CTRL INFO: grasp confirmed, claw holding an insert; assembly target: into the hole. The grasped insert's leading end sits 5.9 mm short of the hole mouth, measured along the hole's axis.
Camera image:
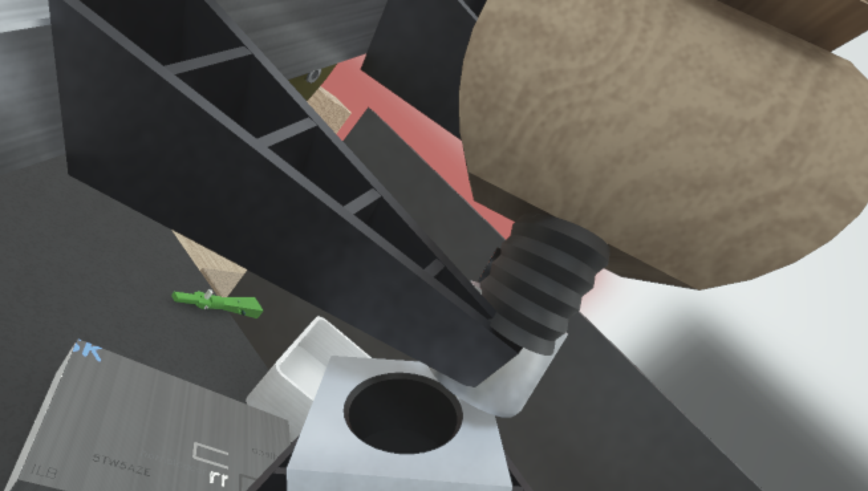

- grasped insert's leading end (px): (471, 385)
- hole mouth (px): (403, 407)
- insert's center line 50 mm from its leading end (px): (623, 126)
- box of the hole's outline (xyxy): [348, 374, 457, 450]
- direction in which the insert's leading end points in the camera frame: [-0.46, 0.86, 0.21]
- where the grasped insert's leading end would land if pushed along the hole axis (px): (468, 413)

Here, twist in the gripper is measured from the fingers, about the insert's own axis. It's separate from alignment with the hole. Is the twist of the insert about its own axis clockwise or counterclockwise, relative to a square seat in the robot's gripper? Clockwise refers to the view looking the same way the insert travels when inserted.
counterclockwise

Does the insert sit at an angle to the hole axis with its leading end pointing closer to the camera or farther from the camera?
closer

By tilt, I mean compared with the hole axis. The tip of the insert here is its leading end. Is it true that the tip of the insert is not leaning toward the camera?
No

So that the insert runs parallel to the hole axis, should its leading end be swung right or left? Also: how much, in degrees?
right, 23°

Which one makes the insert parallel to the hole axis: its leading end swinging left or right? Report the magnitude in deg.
right, 23°

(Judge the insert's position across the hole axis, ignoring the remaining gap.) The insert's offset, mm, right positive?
12.2 mm

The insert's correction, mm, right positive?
-12.2 mm

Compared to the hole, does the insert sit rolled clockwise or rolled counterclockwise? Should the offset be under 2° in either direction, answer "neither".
clockwise

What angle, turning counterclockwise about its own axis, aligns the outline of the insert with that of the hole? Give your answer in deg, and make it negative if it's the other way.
10
